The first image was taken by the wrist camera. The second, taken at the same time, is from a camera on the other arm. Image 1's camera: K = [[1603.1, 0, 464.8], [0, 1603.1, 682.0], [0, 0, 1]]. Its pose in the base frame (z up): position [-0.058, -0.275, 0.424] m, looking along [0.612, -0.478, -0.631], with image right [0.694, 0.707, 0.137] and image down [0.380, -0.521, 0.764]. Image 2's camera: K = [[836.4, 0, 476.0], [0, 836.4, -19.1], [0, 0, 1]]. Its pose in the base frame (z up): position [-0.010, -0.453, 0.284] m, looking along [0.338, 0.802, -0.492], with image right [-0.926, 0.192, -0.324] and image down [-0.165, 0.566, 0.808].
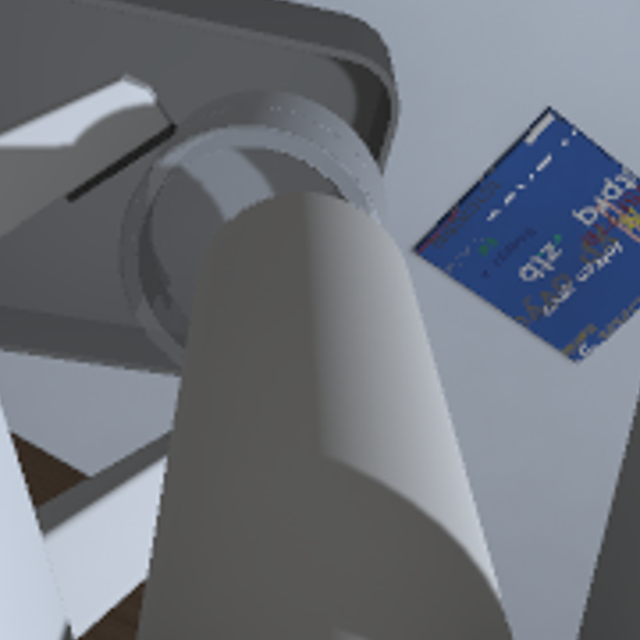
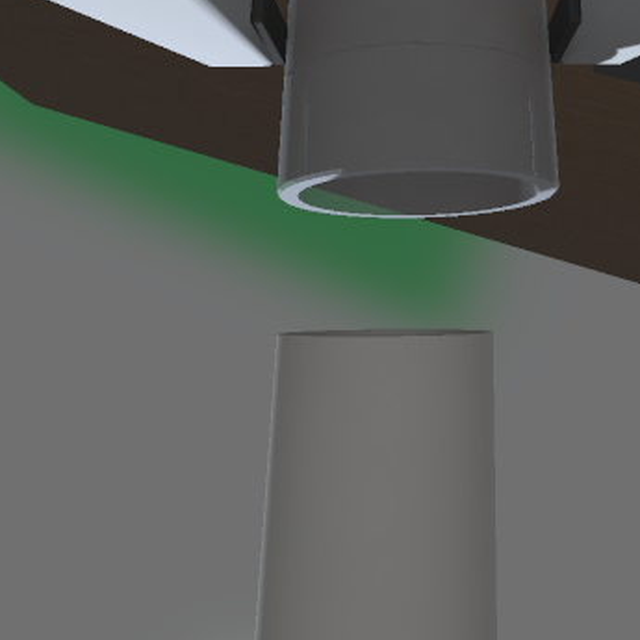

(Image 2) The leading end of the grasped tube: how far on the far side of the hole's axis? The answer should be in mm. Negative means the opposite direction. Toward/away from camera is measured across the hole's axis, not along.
5.8

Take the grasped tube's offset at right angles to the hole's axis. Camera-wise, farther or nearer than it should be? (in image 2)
Farther

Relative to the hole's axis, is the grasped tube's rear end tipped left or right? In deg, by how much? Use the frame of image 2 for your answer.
1 degree left

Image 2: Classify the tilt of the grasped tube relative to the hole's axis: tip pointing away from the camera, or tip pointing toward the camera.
toward

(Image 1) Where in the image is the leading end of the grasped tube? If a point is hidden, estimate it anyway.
(304,302)

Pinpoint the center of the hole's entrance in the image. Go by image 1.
(253,265)

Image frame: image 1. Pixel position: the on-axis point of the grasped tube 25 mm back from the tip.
(308,369)

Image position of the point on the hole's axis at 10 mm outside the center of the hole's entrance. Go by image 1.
(247,287)

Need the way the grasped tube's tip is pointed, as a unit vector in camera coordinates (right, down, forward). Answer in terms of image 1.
[-0.10, -0.48, 0.87]

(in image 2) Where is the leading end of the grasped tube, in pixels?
(386,332)

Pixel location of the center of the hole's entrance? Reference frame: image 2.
(419,196)

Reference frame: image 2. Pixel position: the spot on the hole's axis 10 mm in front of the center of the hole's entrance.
(420,286)

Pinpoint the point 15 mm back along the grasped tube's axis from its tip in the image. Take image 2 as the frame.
(382,480)

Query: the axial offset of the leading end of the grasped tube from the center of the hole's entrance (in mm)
14.5

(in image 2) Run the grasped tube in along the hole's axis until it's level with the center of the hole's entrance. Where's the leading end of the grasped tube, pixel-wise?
(387,205)

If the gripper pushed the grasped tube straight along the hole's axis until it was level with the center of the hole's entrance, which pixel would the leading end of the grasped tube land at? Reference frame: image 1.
(310,269)
